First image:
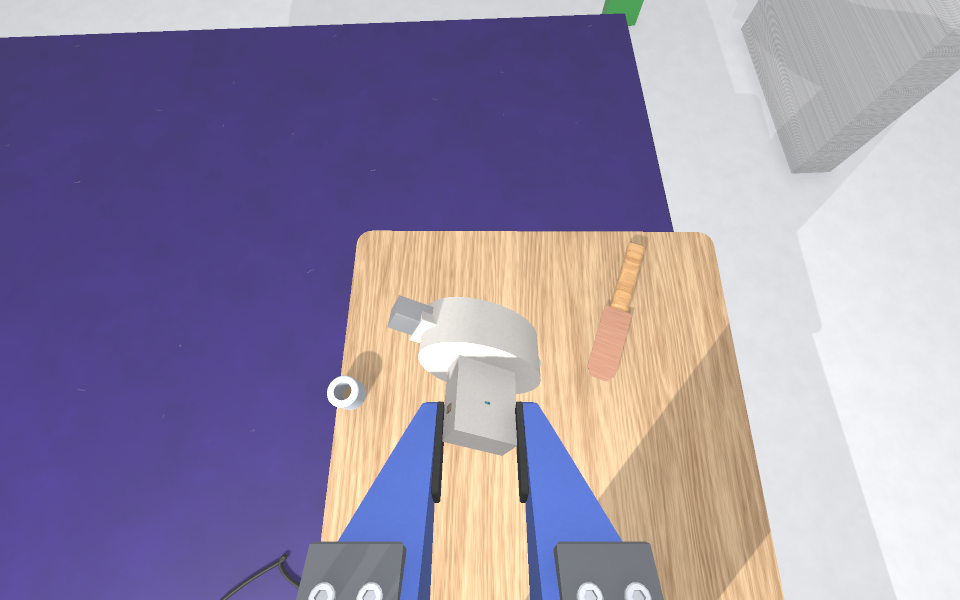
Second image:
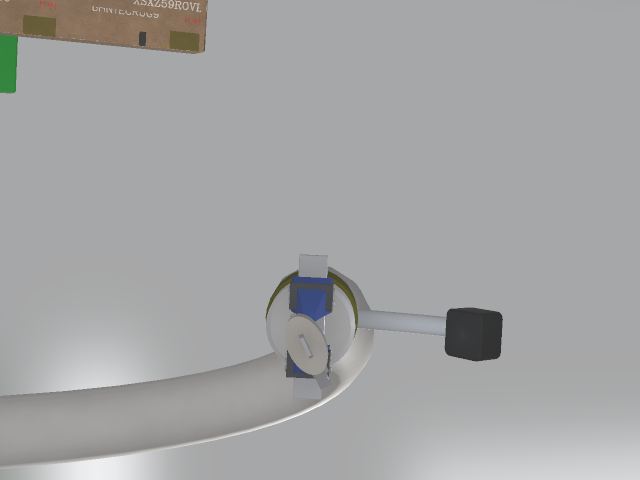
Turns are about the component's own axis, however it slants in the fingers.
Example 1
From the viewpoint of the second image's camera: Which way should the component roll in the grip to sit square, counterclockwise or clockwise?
Clockwise
